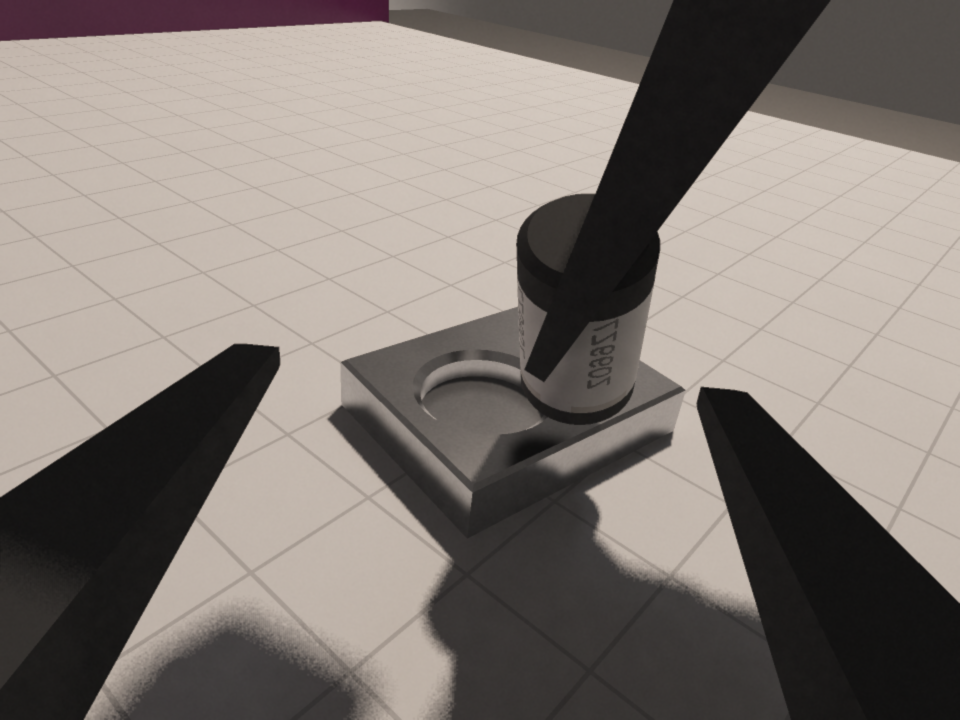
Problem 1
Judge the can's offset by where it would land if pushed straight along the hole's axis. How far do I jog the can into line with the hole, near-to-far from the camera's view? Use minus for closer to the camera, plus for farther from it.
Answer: +6 mm
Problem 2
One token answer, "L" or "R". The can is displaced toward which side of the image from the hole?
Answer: R
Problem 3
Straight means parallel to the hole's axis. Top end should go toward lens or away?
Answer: away
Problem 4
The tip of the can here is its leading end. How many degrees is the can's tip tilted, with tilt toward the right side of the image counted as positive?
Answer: 6°
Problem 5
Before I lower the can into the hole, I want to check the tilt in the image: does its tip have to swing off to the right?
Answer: No
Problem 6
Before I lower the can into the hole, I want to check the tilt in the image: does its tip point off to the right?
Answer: Yes
